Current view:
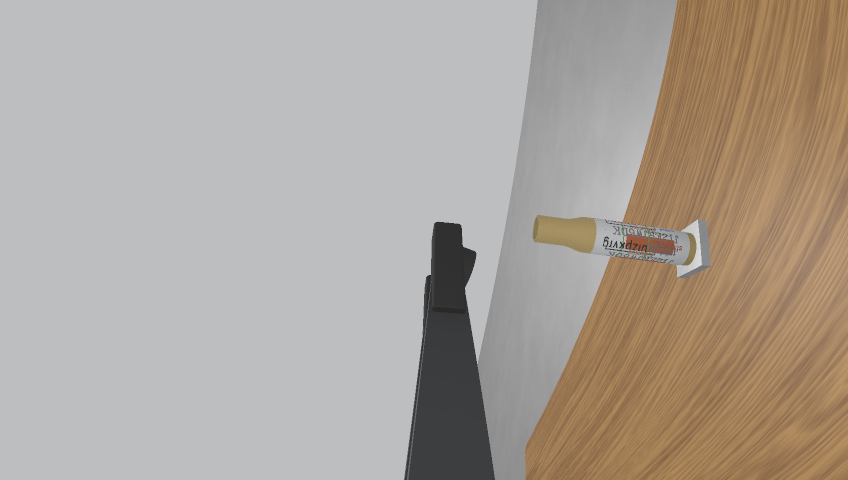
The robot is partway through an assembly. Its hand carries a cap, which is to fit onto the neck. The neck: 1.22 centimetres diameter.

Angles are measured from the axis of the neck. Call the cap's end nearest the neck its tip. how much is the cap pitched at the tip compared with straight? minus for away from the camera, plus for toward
-6°
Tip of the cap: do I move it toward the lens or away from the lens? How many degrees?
Toward the lens, 6°
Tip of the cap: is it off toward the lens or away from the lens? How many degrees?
Away from the lens, 6°
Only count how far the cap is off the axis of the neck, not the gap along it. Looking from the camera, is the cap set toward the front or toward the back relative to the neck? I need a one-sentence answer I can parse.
It is set toward the front.
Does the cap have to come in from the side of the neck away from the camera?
No
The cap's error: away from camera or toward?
Toward the camera.
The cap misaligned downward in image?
Yes
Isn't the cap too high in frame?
No
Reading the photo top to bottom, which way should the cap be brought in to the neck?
Toward the top
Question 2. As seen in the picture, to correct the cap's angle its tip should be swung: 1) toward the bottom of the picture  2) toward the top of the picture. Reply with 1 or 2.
2
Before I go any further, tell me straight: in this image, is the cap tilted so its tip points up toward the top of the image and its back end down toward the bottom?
No
